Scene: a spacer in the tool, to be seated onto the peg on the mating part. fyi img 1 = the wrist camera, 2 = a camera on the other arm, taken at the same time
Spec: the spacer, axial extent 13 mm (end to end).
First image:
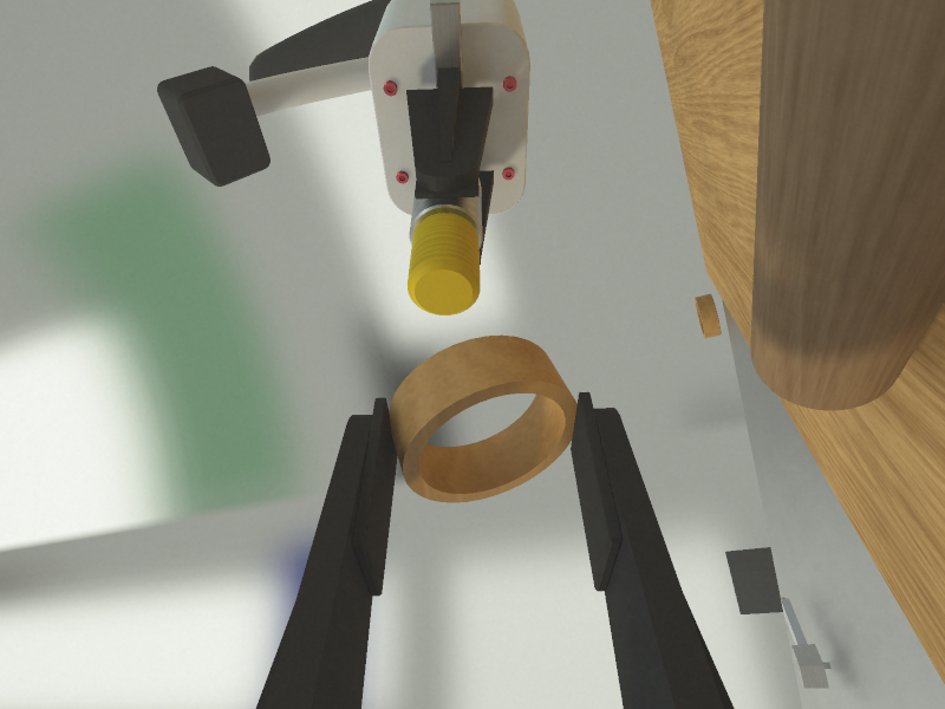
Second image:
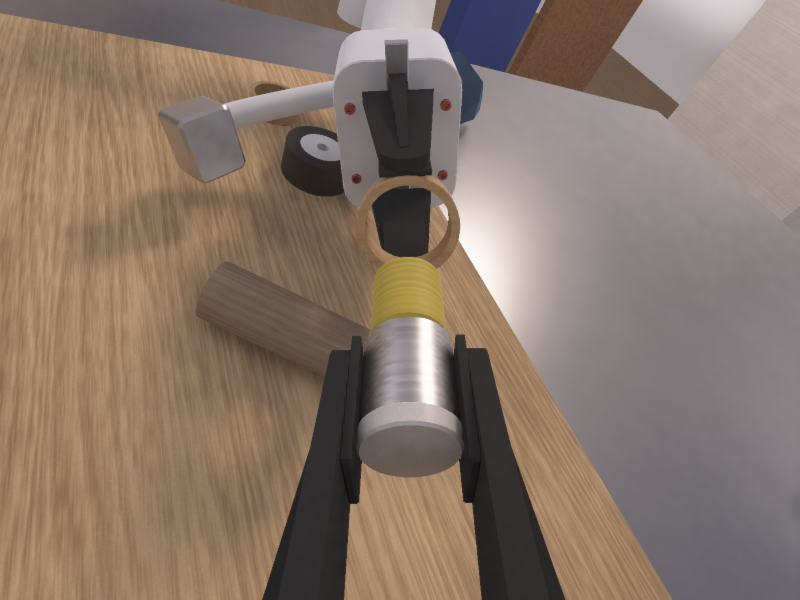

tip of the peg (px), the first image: (443, 293)
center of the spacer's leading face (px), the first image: (473, 400)
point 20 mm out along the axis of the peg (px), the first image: (441, 348)
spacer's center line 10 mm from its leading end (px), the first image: (489, 437)
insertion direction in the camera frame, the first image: [-0.01, -0.71, 0.70]
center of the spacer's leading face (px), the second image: (408, 229)
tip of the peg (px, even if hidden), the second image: (407, 279)
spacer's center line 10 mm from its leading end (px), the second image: (407, 221)
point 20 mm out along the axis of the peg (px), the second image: (406, 237)
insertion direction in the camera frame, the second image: [0.00, 0.68, -0.73]
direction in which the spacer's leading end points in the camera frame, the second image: [-0.01, 0.42, -0.91]
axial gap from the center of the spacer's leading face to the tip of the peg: 35.3 mm
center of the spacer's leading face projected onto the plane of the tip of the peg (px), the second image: (409, 297)
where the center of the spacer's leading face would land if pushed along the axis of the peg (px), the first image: (471, 293)
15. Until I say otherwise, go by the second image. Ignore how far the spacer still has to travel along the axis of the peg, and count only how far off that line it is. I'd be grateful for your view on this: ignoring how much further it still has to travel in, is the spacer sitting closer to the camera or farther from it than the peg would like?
farther
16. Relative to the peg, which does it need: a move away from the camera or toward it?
toward
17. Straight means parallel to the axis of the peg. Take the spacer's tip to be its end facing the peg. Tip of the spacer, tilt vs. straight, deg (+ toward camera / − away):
18°
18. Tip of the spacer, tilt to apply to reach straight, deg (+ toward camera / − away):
-18°
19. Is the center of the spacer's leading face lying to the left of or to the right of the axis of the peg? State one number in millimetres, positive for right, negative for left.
0.5
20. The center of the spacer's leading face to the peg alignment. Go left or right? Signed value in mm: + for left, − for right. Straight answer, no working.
0.5
